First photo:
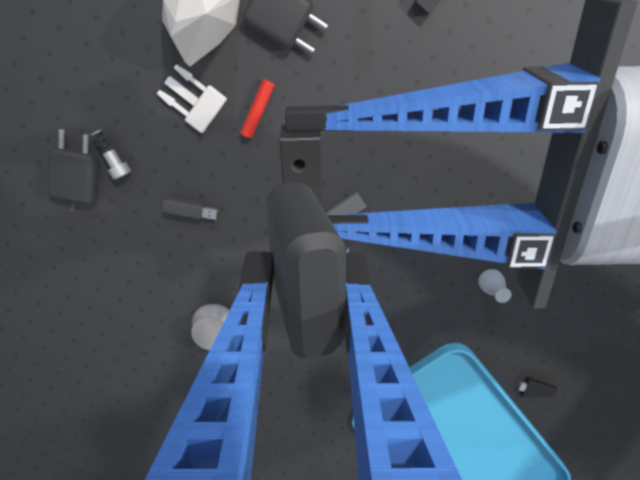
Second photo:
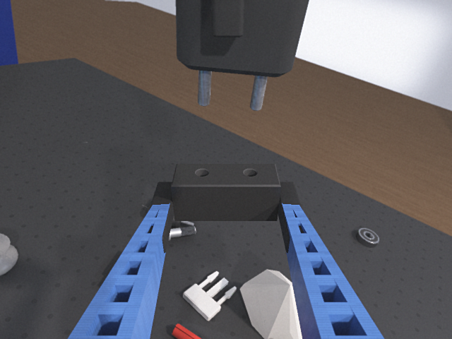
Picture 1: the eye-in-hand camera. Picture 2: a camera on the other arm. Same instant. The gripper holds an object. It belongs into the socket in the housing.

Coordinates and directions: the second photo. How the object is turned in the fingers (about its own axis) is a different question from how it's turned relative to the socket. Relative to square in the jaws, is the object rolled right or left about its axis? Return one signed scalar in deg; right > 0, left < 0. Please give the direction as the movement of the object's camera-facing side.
3
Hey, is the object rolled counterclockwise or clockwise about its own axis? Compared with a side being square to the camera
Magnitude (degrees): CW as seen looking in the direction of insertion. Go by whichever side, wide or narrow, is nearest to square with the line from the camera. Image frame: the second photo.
3° counterclockwise
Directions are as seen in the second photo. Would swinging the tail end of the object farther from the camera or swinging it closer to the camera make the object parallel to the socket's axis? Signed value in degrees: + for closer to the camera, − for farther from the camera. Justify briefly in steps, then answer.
If it were straight, the object would be seen about 68° from end-on
It's seen about 56° from end-on
Its tail end leans 68 - 56 = 12° closer to the camera, so its leading end points farther from the camera
Answer: -12
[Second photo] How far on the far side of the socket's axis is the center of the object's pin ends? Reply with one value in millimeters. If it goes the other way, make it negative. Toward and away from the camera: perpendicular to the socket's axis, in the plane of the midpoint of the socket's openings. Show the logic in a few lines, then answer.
The second photo: leading end at (229,105), socket at (226,172)
The first photo: leading end at (283,216), socket at (299,187)
Let g be the gap along the axis, d the offset away from the second photo's camera, and s the offset to the right in the second photo
s ≈ 1.2 mm
In the second photo it looks 24.3 mm out along the axis: 0.83 g + 0.55 d = 24.3
In the first photo it looks -5.3 mm across the axis (right is positive): -1.0 d - 0.08 s = -5.3
Solving: g = 25.8 mm, d = 5.2 mm
Answer: 5.2
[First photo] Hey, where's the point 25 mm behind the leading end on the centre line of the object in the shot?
(296,248)
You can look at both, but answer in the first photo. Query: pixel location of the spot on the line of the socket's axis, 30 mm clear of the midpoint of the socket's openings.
(298,225)
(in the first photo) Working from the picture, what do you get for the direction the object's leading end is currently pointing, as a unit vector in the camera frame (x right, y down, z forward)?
[-0.22, -0.43, 0.87]
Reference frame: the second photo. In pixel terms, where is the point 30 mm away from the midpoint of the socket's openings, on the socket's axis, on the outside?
(226,99)
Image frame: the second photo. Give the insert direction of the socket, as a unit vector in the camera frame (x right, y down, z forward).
[0.00, 0.84, 0.55]
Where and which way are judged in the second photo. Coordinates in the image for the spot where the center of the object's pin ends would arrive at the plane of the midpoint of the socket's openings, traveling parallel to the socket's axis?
(229,165)
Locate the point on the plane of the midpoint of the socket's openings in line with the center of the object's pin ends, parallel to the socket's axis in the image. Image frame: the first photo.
(286,185)
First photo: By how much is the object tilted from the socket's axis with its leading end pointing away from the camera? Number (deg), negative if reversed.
7
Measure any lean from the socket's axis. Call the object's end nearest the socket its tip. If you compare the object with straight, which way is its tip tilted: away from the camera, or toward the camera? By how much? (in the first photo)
Away from the camera, 7 degrees
